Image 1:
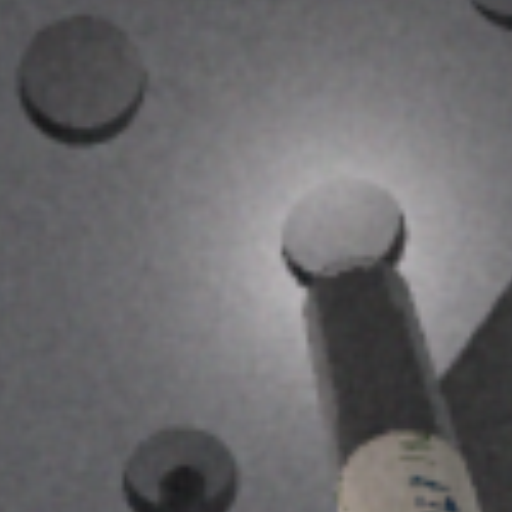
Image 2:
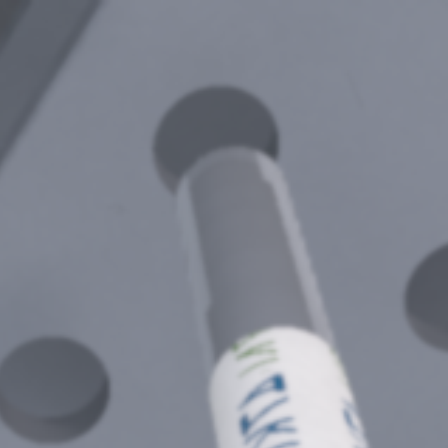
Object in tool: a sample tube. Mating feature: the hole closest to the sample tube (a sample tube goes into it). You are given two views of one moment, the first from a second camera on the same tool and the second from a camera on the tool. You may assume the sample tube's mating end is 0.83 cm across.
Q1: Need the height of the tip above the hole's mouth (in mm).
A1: 13.2 mm
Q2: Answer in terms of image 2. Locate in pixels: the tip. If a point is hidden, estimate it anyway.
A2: (230,195)
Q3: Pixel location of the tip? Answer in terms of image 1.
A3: (356,304)
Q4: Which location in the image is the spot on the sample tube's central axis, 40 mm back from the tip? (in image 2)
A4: (286,426)
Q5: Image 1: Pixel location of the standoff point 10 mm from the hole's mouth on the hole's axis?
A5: (353,280)
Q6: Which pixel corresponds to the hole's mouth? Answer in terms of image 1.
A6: (343,239)
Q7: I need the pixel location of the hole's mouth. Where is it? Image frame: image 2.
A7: (215,147)
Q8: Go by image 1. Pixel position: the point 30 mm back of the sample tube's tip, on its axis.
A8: (395,462)
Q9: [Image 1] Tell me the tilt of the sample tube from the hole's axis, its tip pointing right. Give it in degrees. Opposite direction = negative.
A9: 0
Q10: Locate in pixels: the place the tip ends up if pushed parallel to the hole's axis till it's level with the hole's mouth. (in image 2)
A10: (216,138)
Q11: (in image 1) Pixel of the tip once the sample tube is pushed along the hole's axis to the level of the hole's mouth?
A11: (342,248)
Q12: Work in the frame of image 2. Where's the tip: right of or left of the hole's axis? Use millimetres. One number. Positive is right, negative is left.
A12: 0.2
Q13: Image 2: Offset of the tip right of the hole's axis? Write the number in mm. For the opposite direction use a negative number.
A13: 0.2
